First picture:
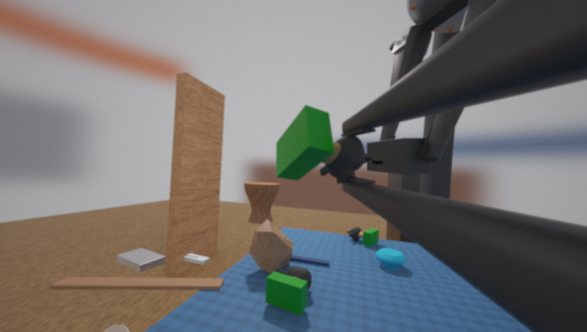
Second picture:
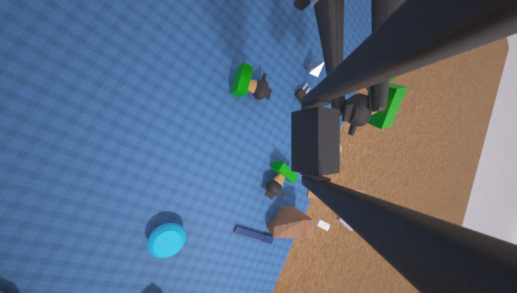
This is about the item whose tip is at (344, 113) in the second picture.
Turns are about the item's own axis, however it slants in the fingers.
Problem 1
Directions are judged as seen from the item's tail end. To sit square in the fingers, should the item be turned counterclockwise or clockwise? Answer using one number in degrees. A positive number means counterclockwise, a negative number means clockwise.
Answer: -26
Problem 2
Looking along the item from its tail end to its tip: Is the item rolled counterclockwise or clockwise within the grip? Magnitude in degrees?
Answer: counterclockwise, 26°
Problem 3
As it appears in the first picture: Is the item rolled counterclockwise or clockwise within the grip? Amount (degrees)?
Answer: counterclockwise, 26°
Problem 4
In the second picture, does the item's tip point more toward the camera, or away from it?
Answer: toward
